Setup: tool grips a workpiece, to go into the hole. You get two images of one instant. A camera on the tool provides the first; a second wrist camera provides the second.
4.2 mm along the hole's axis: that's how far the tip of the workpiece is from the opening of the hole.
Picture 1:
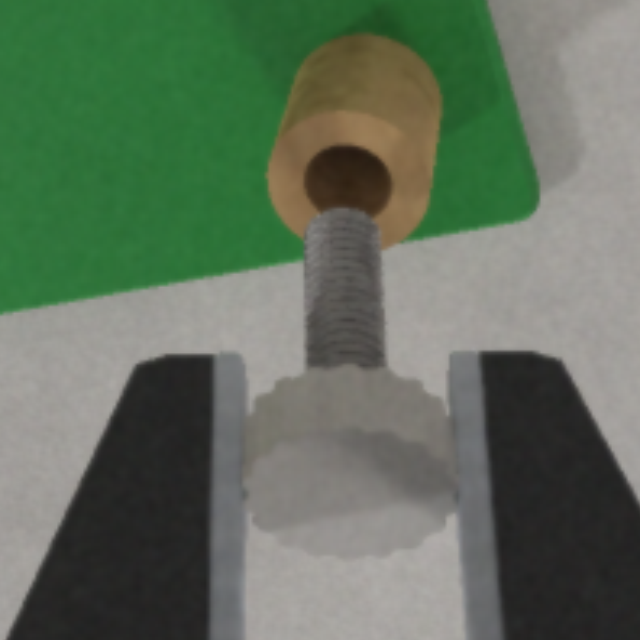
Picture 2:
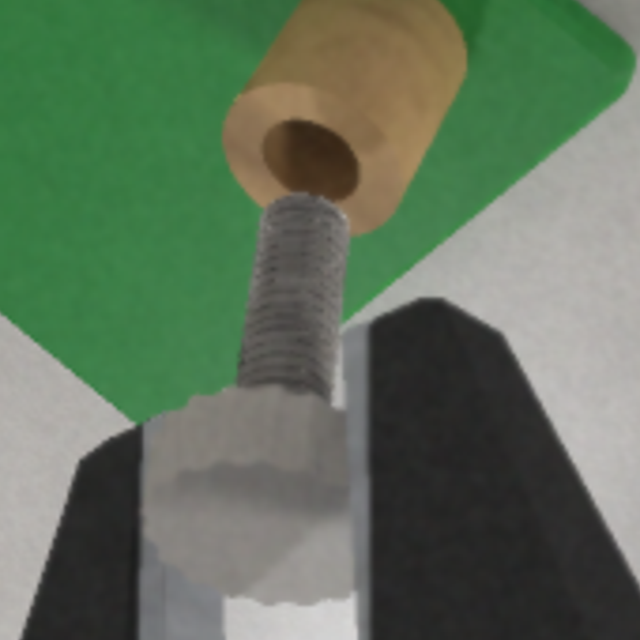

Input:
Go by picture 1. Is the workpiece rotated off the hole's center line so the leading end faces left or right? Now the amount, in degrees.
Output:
Left, 10°
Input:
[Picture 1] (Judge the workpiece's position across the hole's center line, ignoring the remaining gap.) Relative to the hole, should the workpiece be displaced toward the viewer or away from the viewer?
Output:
Toward the viewer
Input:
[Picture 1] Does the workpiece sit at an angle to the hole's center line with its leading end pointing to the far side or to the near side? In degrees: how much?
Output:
Near side, 13°
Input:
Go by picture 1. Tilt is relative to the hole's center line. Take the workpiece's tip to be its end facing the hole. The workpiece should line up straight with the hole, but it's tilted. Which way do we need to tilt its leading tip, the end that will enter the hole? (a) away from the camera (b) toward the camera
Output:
a
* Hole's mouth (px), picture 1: (347, 184)
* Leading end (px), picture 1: (342, 233)
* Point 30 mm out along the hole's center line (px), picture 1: (294, 423)
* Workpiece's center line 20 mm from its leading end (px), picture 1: (348, 452)
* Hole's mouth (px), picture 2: (310, 161)
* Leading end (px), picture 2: (305, 222)
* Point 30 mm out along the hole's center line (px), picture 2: (117, 489)
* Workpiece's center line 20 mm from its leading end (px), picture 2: (272, 484)
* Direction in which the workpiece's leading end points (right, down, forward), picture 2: [0.17, -0.64, 0.75]
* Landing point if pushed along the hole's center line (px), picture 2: (327, 182)
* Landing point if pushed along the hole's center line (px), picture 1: (348, 205)
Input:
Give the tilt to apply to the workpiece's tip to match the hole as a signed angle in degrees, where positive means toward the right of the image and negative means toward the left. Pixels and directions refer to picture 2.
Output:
+17°
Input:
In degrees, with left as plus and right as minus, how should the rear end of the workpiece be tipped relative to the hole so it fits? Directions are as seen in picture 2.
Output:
+17°
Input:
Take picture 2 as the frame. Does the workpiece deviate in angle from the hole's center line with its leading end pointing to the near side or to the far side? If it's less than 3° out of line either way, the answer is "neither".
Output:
neither
